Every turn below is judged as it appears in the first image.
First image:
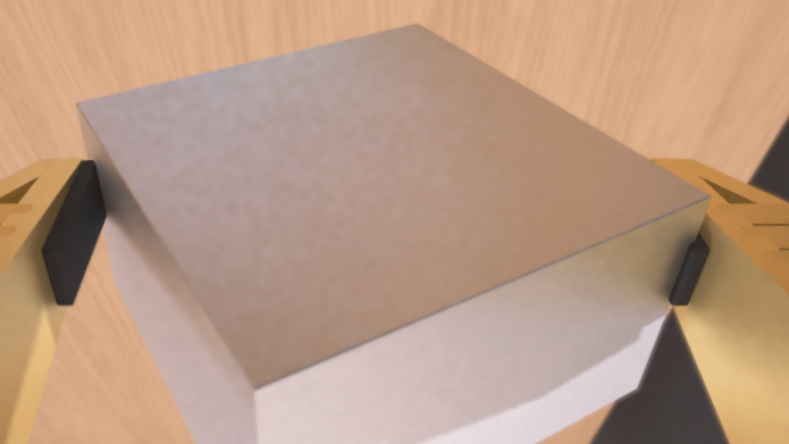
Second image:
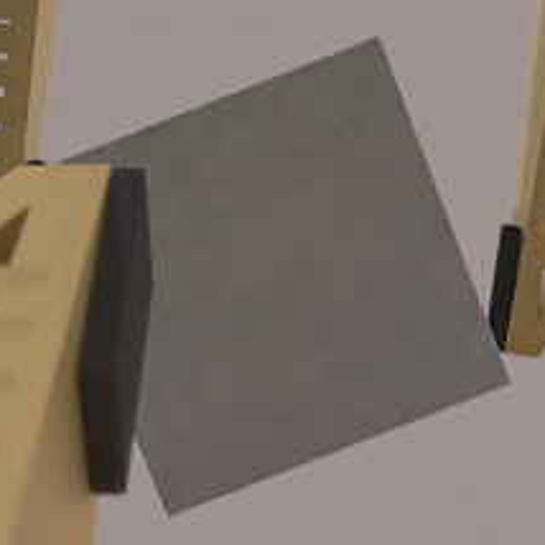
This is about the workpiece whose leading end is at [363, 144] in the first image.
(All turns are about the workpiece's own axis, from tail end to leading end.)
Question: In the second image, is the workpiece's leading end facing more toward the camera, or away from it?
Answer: Toward
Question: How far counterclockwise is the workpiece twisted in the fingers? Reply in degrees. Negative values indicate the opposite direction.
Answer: 29
